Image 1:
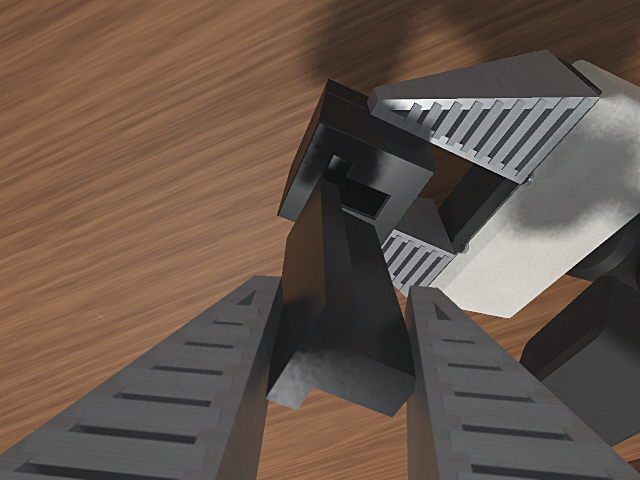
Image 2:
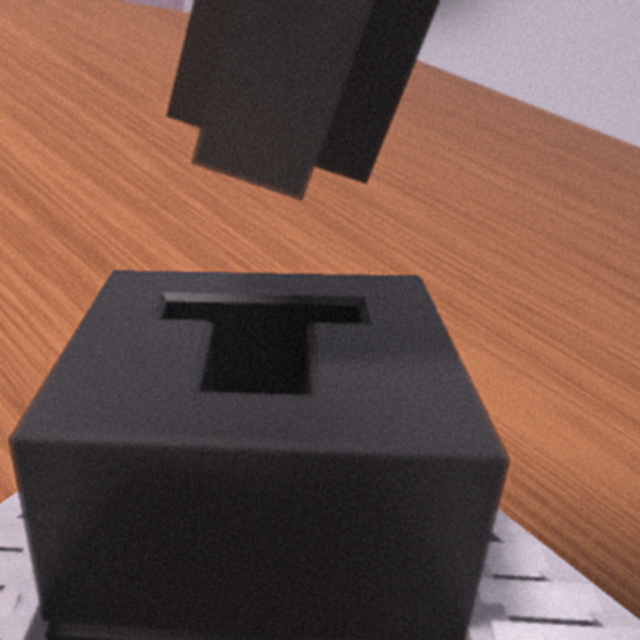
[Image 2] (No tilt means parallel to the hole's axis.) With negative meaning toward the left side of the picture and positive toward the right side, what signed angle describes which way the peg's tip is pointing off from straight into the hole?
-17°

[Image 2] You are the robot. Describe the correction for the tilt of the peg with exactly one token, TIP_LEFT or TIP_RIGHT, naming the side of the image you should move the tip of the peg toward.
TIP_RIGHT

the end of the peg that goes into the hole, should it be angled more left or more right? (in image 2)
right

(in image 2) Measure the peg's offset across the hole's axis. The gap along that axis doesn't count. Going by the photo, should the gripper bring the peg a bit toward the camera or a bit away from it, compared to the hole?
A bit toward the camera, 4 mm.

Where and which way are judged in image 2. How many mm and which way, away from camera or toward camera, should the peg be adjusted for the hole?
4 mm toward the camera.
